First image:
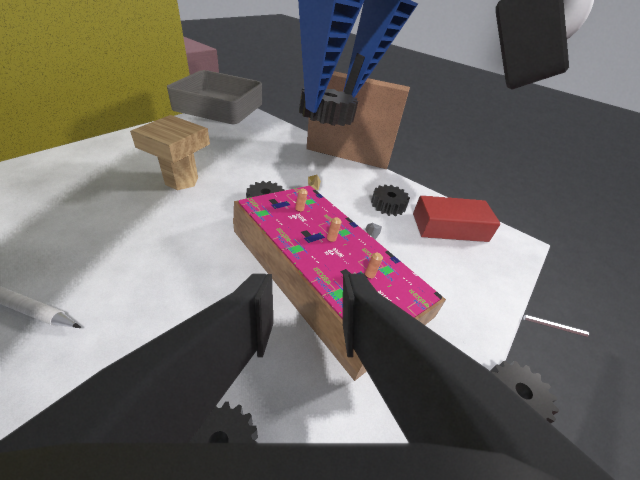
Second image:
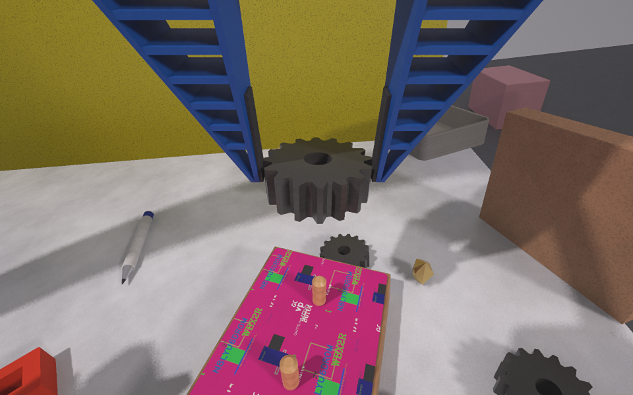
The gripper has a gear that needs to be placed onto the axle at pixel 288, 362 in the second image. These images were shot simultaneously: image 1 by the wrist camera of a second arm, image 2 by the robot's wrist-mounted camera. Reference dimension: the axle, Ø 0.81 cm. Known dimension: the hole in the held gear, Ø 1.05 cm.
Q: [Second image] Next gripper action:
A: Shift the gear 15.8 mm left and 35.1 mm closer to the camera. Then slide it straight on.
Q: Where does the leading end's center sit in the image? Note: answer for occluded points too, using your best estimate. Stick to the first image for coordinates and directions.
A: [326, 115]
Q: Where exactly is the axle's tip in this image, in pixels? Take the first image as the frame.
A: [337, 219]
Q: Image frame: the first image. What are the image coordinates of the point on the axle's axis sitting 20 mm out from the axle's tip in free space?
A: [343, 197]
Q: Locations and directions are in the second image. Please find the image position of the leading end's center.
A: [317, 191]
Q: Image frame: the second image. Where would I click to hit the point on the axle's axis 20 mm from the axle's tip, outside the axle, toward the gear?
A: [285, 339]
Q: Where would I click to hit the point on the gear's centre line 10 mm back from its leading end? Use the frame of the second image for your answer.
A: [317, 169]
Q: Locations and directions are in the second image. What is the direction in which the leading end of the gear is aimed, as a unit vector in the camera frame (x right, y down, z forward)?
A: [-0.01, 0.82, 0.57]
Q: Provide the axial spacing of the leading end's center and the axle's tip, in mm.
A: 66.5
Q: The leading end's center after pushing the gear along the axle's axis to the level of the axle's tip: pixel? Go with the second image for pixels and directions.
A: [317, 291]
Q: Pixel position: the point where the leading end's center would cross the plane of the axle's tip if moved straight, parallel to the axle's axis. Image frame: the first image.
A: [309, 194]
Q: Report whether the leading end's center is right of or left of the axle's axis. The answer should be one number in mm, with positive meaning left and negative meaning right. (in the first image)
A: 26.8
